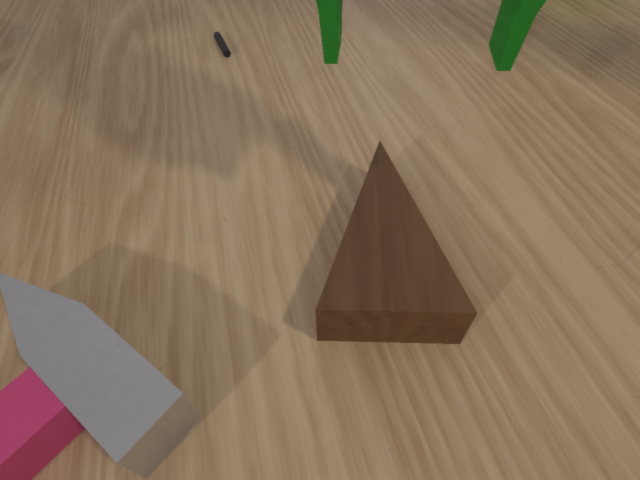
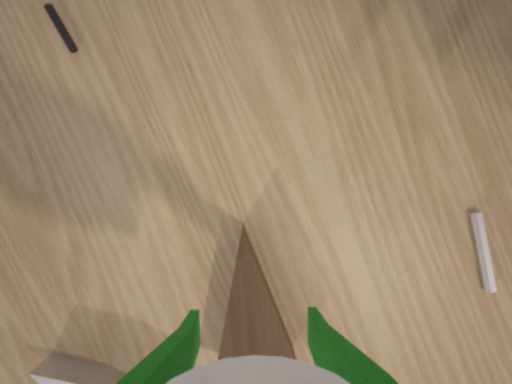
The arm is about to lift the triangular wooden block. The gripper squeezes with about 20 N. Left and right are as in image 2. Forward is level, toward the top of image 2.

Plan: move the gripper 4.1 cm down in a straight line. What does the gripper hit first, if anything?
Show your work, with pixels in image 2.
Path of the gripper's tip: (253, 326) to (253, 296)
Height above the table: 10.3 cm to 6.2 cm
Nothing is in the way.
Answer: Nothing
